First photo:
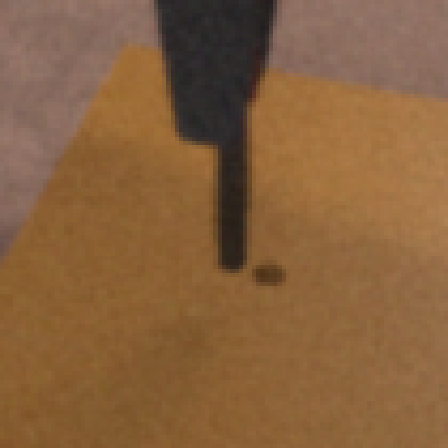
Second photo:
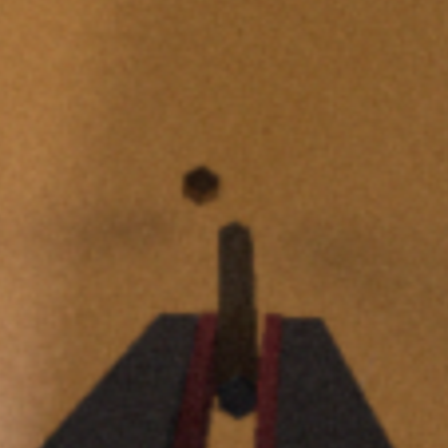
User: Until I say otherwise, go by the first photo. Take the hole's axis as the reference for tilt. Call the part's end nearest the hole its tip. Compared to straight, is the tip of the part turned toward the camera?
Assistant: No
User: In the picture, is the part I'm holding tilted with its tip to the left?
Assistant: No
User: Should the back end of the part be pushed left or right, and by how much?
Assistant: Right, 2°
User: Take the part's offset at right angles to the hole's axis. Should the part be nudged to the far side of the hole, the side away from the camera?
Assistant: Yes
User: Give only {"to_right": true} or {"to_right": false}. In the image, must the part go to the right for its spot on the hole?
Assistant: {"to_right": true}
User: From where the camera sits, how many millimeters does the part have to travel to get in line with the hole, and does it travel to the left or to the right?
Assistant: 5.3 mm, to the right
